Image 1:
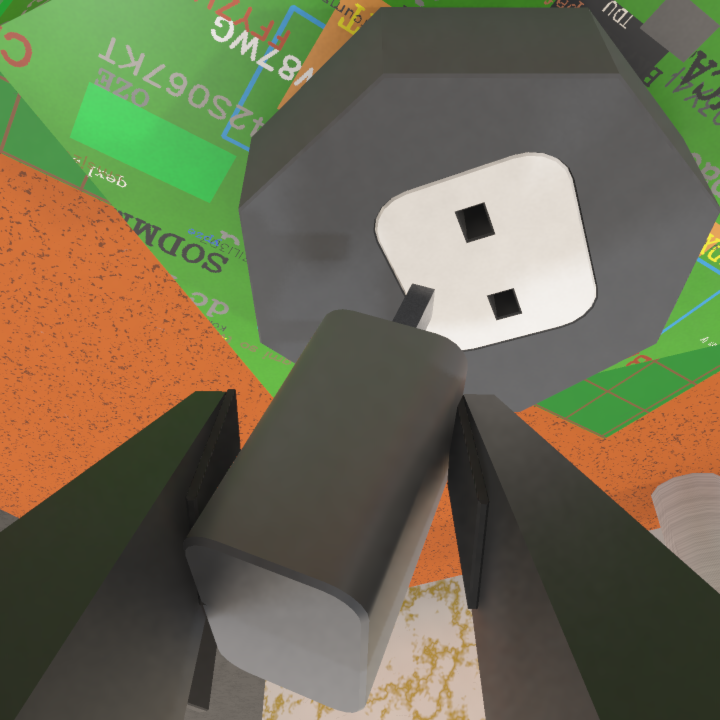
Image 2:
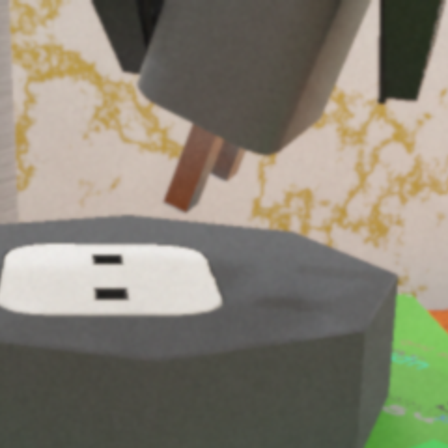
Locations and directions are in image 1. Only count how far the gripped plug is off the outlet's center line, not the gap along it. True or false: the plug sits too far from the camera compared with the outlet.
True

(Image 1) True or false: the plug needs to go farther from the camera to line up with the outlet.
False

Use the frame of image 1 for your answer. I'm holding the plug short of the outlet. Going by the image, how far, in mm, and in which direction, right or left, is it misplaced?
14.8 mm, left

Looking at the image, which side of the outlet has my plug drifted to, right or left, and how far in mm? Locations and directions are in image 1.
Left, 14.8 mm

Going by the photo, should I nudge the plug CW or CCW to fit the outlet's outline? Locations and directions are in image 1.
Nudge it 22.5° CCW.

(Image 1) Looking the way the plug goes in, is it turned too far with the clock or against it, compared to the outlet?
With it

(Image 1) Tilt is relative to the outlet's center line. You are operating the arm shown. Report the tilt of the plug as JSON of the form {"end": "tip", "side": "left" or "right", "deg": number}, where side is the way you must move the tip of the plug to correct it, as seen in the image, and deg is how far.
{"end": "tip", "side": "left", "deg": 20.3}

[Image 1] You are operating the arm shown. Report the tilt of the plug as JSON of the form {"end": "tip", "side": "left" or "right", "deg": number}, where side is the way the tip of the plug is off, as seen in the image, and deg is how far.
{"end": "tip", "side": "right", "deg": 20.3}

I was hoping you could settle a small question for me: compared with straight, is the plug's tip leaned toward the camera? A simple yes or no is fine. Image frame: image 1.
No
